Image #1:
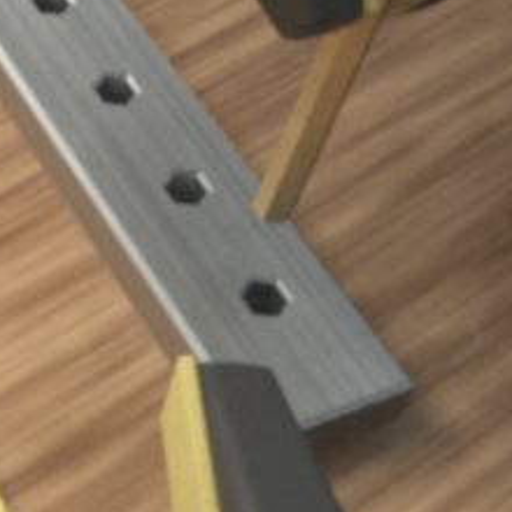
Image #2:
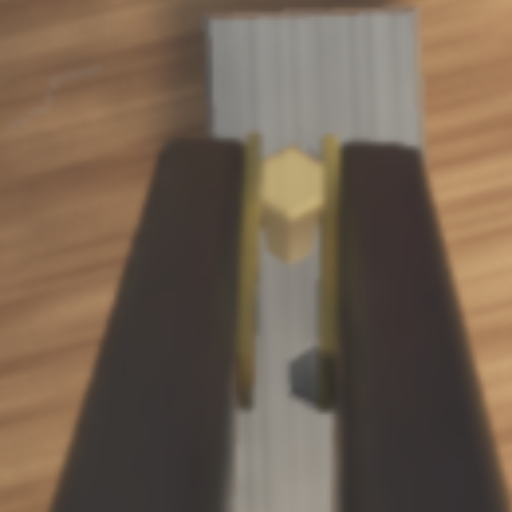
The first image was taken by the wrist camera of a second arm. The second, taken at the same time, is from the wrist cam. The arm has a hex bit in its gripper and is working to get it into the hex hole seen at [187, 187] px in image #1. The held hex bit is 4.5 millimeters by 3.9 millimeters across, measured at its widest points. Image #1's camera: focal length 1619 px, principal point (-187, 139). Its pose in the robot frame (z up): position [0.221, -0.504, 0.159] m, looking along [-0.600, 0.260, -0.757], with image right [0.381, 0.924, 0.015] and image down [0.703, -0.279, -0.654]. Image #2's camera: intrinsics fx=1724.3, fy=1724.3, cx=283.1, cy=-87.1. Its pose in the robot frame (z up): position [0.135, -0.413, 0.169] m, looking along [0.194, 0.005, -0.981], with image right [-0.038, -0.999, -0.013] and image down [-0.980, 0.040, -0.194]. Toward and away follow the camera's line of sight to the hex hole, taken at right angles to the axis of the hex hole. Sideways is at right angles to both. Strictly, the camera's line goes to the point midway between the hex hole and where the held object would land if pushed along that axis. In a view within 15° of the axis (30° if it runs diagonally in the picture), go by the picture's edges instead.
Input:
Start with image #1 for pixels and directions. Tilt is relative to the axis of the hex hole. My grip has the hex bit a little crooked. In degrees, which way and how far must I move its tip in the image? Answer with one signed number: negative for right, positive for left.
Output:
-2°
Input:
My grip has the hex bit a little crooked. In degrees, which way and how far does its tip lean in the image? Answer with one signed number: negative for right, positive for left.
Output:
2°
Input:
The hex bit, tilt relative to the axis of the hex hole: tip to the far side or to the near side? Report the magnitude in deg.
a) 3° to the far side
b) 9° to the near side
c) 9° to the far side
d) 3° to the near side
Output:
a
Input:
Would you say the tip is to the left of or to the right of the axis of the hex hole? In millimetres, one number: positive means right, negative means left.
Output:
10.0
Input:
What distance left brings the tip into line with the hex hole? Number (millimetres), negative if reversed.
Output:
10.0
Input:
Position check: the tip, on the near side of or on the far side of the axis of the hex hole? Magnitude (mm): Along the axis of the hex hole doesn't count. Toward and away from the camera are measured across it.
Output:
near side, 7.2 mm
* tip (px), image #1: (272, 210)
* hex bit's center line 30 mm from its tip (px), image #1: (349, 36)
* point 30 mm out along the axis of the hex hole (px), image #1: (240, 10)
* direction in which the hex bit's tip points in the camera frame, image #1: [-0.03, 0.60, 0.80]
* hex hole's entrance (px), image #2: (315, 375)
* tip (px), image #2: (289, 239)
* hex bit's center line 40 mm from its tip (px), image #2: (290, 193)
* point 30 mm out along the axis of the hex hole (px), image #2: (317, 404)
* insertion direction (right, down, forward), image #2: [0.01, 0.19, 0.98]
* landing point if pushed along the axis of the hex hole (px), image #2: (290, 240)
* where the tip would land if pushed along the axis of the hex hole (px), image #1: (254, 257)
